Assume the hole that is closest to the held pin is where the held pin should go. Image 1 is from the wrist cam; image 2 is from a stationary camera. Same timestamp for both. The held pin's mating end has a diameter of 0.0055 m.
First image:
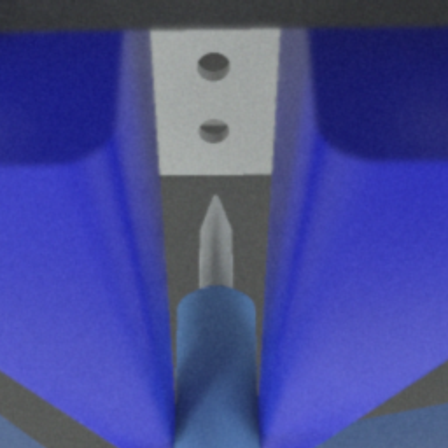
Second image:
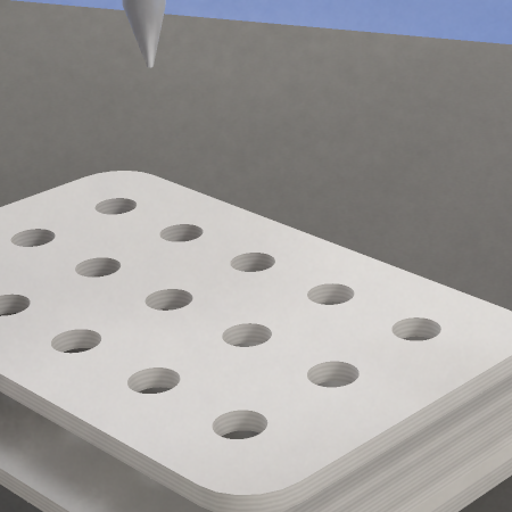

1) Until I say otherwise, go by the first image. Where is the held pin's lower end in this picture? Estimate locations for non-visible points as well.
(215, 196)
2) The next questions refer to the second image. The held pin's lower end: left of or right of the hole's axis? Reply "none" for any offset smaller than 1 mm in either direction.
none
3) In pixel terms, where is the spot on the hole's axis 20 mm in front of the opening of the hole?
(156, 165)
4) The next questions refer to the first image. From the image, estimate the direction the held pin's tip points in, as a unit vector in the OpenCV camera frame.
[0.01, -0.88, 0.48]
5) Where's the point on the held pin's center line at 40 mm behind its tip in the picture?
(216, 391)
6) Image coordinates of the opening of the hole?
(213, 67)
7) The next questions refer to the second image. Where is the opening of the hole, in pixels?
(169, 299)
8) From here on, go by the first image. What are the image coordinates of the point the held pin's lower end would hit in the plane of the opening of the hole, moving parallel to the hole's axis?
(215, 70)
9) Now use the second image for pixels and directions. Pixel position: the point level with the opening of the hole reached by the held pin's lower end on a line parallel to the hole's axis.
(171, 296)
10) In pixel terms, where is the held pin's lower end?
(150, 66)
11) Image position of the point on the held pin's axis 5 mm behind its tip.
(146, 28)
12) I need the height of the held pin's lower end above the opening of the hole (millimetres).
33.3 mm
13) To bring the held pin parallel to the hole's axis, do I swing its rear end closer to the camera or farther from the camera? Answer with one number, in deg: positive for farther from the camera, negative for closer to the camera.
0
